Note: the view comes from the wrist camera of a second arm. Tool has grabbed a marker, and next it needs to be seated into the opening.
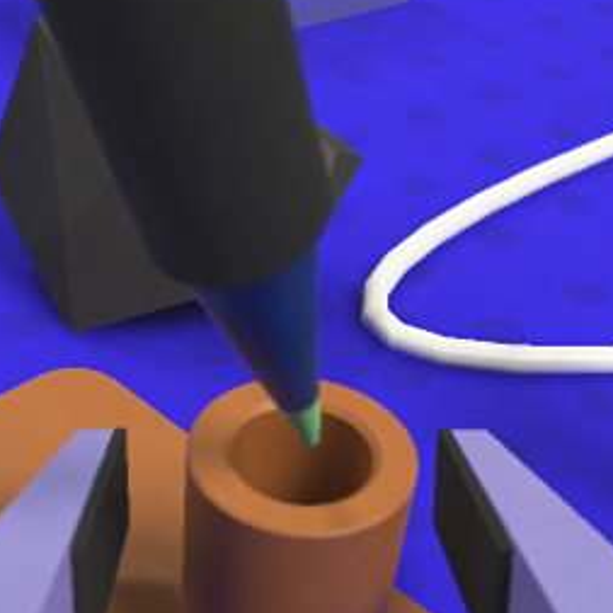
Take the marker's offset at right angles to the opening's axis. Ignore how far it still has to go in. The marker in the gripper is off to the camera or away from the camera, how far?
To the camera, 5.0 mm.
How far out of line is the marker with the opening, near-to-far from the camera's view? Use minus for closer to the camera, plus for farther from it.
-5.0 mm
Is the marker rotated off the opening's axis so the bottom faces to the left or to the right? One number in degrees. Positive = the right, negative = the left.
+14
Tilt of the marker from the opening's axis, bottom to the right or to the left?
right
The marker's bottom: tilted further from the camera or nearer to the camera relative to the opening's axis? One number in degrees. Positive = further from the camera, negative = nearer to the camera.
+16
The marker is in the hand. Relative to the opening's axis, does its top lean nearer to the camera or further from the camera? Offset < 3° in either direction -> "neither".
nearer
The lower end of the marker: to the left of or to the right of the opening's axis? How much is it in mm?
0.8 mm right
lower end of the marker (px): [311, 439]
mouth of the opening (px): [302, 449]
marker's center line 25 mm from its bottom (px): [260, 286]
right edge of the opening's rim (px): [374, 458]
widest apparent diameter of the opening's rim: 145 px
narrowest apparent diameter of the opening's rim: 97 px
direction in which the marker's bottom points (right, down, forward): [0.22, 0.55, 0.81]
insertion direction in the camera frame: [-0.06, 0.75, 0.66]
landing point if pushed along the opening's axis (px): [306, 480]
